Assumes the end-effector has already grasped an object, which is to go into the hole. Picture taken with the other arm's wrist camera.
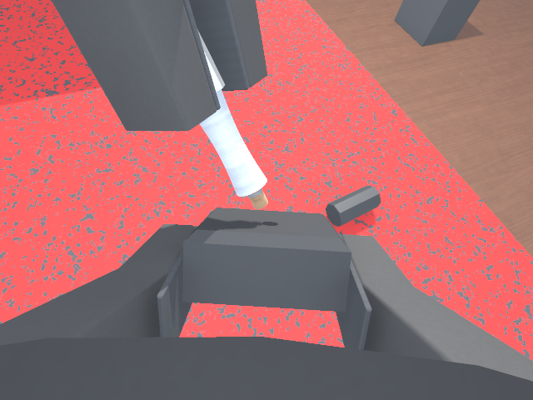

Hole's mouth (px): (269, 223)
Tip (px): (261, 205)
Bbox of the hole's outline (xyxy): [261, 221, 278, 225]
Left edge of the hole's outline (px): (261, 223)
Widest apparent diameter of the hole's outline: 17 px
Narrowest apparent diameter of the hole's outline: 4 px
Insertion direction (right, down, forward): [-0.06, 0.98, 0.17]
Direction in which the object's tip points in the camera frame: [0.42, 0.81, 0.40]
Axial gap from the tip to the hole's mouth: 4.6 mm
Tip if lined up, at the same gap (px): (270, 205)
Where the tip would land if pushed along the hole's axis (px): (260, 223)

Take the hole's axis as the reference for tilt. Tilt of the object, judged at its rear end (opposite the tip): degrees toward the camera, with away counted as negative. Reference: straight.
17.6°

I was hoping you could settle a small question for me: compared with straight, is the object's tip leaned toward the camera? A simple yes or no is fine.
No

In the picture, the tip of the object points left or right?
right

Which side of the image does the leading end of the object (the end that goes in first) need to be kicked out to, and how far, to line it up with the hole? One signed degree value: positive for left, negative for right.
28.0°
